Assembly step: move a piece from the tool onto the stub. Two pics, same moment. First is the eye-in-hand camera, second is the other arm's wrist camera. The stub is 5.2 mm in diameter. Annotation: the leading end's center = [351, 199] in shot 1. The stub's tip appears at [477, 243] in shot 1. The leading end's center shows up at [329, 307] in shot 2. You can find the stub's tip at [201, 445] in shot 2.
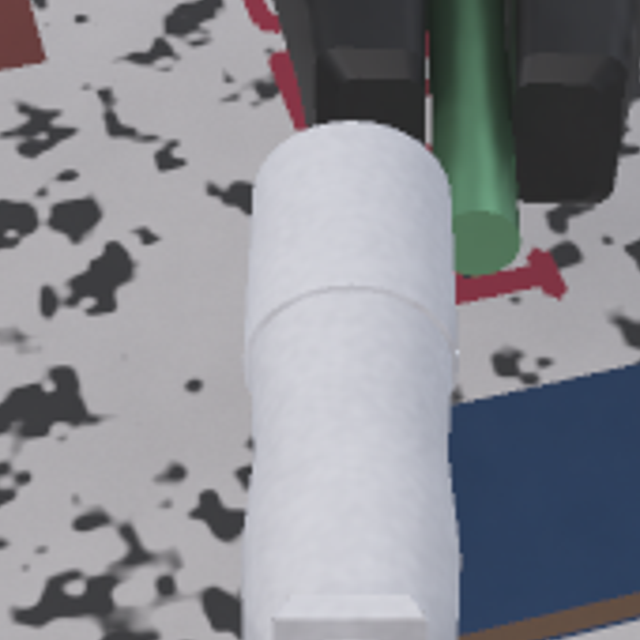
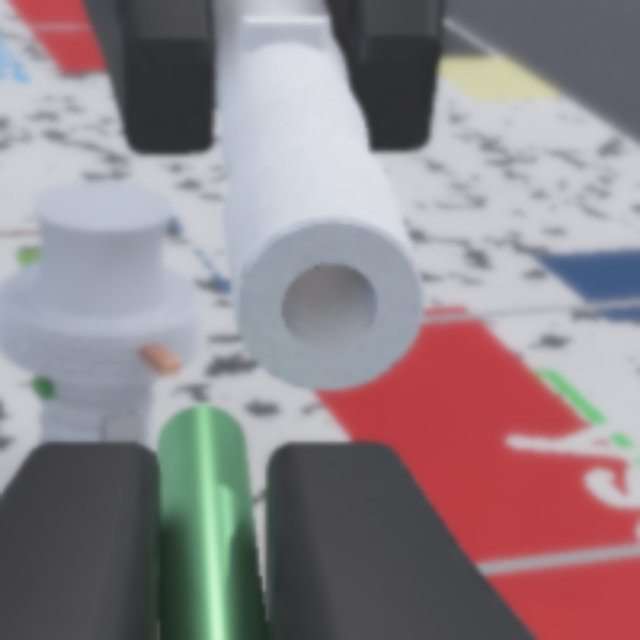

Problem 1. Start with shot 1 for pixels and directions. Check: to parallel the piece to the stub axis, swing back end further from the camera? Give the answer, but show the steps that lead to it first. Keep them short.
Leading end at [351, 199]
30 mm back along its center line: [350, 588]
If it were straight, that would be at [348, 602]
The difference has a component of 13.1 px nearer to the camera
At about 13.52 px/mm, that's 13.1 / 13.52 = 1.0 mm
Its back end leans asin(1.0 / 30) = 2° that way, so its leading end points further from the camera
Answer: yes

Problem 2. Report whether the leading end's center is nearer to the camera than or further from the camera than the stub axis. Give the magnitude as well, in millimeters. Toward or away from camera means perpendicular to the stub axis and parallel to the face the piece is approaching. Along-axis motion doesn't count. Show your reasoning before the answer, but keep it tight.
Shot 1: leading end at [351, 199], stub at [477, 243]
Shot 2: leading end at [329, 307], stub at [201, 445]
Let g be the gap along the axis, d the offset away from shot 1's camera, and s the offset to the right in shot 1
s ≈ -7.4 mm
In shot 1 it looks -2.9 mm out along the axis: 0.66 g + 0.75 d + 0.03 s = -2.9
In shot 2 it looks 7.6 mm out along the axis: 0.46 g - 0.88 d + 0.08 s = 7.6
Solving: g = 4.1 mm, d = -7.2 mm
Answer: 7.2 mm nearer
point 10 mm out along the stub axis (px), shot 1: [483, 357]
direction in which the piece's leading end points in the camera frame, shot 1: [-0.01, -0.69, 0.72]
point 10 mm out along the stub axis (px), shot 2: [197, 372]
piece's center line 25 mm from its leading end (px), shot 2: [296, 157]
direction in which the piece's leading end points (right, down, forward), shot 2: [0.04, 0.41, -0.91]
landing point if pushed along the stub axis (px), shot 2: [336, 335]
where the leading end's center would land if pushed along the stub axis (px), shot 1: [352, 154]

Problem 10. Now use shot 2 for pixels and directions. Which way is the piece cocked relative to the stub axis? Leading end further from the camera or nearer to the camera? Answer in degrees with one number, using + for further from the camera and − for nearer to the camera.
2

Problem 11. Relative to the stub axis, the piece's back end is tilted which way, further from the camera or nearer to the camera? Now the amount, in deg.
2 deg nearer
